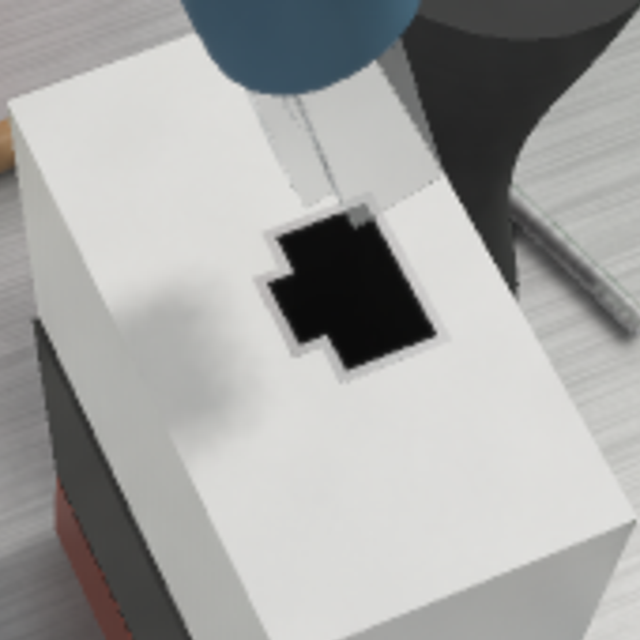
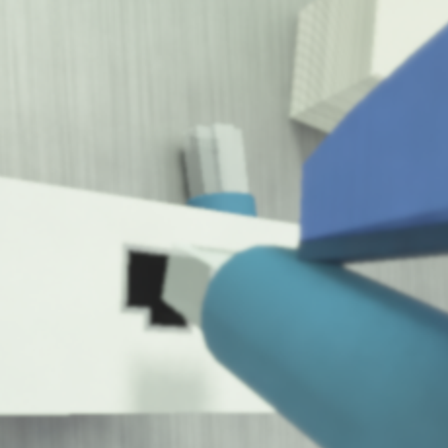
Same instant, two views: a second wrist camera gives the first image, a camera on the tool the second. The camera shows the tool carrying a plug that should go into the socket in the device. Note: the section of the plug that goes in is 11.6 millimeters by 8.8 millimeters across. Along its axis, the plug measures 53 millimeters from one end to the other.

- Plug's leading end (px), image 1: [363, 141]
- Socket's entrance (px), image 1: [355, 286]
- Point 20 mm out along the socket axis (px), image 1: [379, 94]
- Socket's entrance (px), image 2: [169, 282]
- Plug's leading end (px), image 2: [212, 275]
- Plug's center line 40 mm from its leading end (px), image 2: [415, 400]
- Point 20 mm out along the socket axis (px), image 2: [252, 275]
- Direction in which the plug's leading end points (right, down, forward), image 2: [-0.47, -0.39, 0.79]
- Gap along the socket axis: 13.8 mm
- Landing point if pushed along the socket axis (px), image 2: [159, 280]
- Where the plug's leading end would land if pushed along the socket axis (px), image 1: [348, 269]
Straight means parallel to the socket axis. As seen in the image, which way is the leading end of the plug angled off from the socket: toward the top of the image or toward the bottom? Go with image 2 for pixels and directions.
top
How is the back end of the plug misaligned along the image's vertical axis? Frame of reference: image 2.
Tilted down
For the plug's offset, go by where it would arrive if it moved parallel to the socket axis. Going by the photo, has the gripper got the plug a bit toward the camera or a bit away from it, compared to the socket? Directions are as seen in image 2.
A bit toward the camera, 1.5 mm.
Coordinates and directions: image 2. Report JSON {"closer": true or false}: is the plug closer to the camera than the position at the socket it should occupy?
{"closer": true}
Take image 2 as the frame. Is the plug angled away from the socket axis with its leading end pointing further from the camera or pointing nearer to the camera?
Further
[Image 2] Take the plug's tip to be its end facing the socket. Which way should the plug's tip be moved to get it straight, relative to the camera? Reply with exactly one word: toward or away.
toward
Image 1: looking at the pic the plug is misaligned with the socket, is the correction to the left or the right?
to the right
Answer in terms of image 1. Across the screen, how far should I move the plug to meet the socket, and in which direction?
0.7 mm to the right
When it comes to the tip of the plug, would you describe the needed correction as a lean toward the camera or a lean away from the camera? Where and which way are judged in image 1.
Toward
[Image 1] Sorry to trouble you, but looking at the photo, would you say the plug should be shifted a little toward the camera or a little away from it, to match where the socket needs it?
toward
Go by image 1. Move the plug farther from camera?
No
